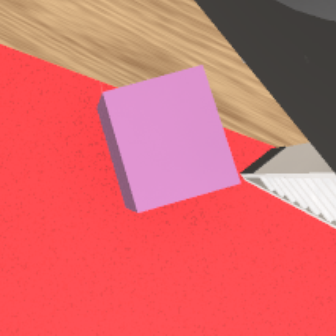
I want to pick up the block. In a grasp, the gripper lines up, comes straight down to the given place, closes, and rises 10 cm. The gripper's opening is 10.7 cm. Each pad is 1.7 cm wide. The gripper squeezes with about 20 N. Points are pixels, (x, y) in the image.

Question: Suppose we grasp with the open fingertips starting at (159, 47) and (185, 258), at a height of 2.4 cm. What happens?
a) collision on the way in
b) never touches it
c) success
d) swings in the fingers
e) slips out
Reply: c
